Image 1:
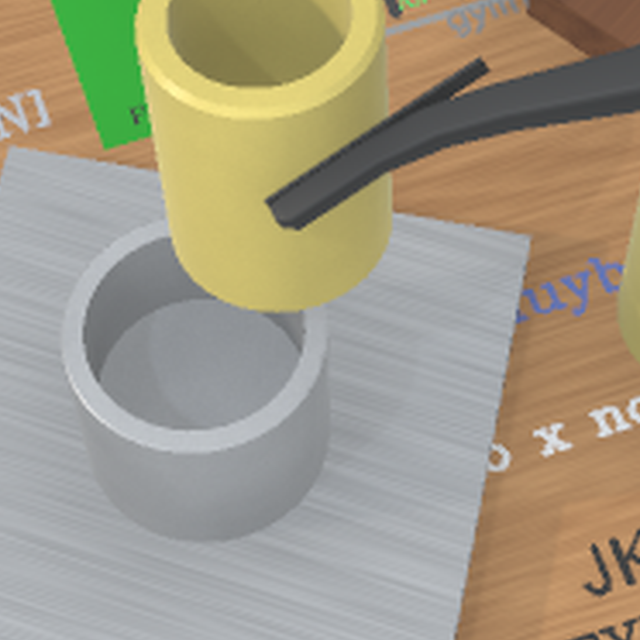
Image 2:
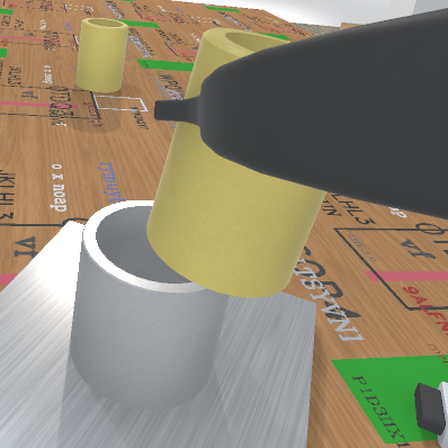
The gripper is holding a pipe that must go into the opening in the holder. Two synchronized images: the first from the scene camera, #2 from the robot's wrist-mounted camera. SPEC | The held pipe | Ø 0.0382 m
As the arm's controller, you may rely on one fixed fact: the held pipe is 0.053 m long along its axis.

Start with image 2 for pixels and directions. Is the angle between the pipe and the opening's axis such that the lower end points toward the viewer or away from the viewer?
toward

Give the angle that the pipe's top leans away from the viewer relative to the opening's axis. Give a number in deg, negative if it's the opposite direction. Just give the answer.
2

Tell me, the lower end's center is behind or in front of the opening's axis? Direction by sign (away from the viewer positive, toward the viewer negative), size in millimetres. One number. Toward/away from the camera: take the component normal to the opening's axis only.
-14.5

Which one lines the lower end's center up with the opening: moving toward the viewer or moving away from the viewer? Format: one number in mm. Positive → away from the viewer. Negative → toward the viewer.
14.5

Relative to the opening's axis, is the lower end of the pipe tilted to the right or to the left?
left

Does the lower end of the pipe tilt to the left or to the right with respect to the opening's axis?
left

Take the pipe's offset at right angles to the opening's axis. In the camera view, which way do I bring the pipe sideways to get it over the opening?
To the left

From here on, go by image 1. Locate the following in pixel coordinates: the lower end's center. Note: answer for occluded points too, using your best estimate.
(281, 219)

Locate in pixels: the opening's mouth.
(194, 329)

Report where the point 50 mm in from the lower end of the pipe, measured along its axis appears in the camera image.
(260, 28)

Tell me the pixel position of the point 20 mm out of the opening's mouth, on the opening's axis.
(186, 274)

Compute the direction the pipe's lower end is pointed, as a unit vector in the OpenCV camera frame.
[0.05, 0.53, 0.85]

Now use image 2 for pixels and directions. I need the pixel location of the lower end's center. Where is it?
(217, 246)

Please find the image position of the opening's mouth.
(160, 240)

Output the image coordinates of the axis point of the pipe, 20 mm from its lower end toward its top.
(241, 179)

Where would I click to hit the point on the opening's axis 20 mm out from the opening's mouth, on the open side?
(170, 181)

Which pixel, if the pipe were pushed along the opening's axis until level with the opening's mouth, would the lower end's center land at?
(209, 283)

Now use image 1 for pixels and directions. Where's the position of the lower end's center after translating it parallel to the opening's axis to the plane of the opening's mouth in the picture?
(283, 252)
